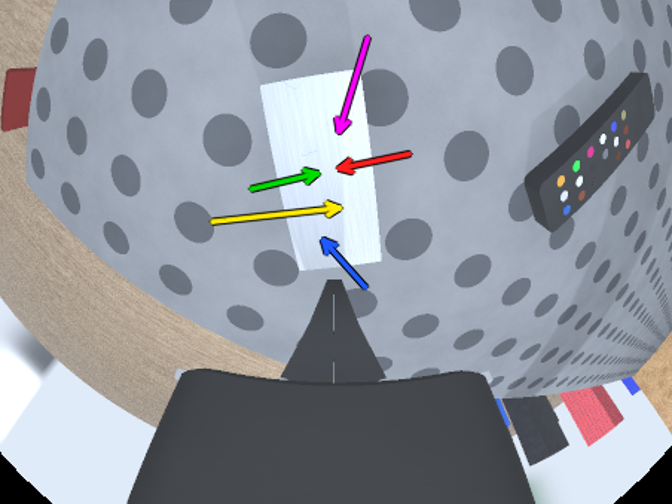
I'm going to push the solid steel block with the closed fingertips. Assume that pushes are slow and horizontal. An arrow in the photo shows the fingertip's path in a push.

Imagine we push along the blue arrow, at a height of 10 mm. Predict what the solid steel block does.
It slides, and turns clockwise by about 10° (seen from above).
